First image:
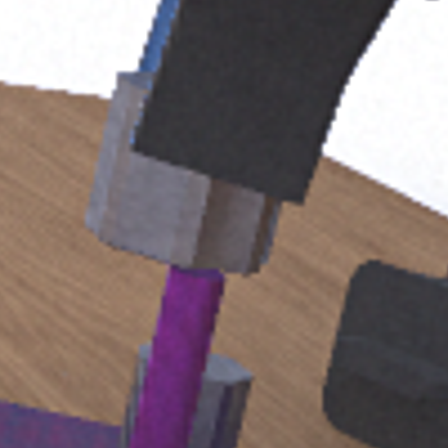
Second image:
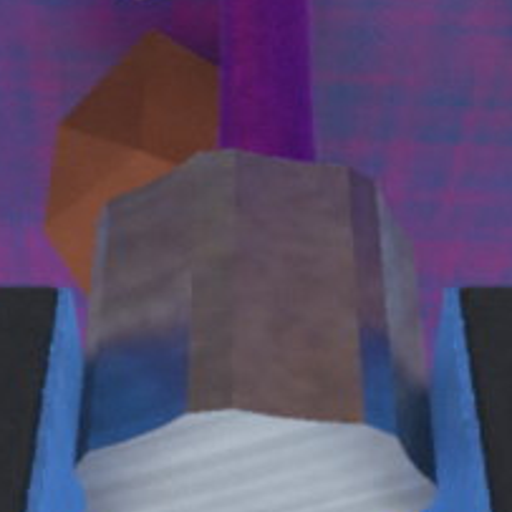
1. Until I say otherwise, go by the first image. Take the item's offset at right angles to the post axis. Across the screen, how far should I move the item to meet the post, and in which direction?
3.4 mm to the right

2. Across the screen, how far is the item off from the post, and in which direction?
3.4 mm to the left

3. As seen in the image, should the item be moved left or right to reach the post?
Right

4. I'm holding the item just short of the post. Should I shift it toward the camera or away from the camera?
I should shift it toward the camera.
